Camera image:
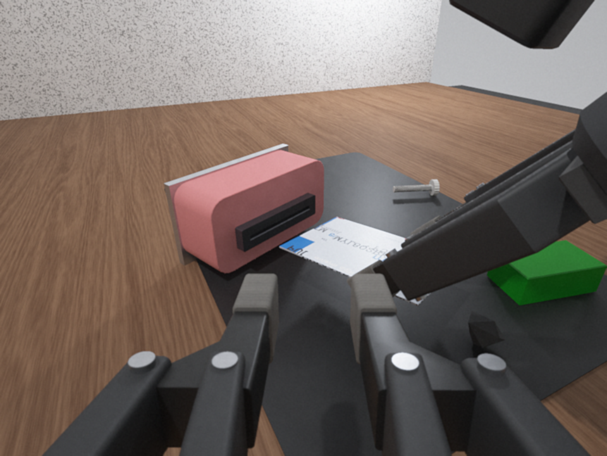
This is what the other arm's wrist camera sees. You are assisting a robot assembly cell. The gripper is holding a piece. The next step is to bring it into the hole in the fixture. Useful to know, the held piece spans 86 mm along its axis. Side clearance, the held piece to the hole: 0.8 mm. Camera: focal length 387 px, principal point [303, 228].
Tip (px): [310, 230]
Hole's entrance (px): [282, 221]
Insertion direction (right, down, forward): [-0.75, -0.31, 0.58]
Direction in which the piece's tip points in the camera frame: [-0.75, -0.27, 0.61]
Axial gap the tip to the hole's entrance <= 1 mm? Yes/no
No
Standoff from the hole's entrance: 25 mm
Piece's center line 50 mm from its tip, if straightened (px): [379, 260]
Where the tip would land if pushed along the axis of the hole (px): [281, 219]
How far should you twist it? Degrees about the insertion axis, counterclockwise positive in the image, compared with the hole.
+3
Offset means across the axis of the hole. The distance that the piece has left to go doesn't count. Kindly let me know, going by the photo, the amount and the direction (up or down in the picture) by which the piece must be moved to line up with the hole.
Down, 1 mm
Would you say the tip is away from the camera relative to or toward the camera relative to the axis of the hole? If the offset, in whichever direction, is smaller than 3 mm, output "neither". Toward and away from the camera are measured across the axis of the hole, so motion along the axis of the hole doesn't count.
neither
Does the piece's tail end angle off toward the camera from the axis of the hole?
Yes
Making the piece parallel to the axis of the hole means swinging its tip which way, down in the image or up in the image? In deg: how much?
Up, 2°
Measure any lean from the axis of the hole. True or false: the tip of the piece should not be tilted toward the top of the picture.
False
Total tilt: 3°
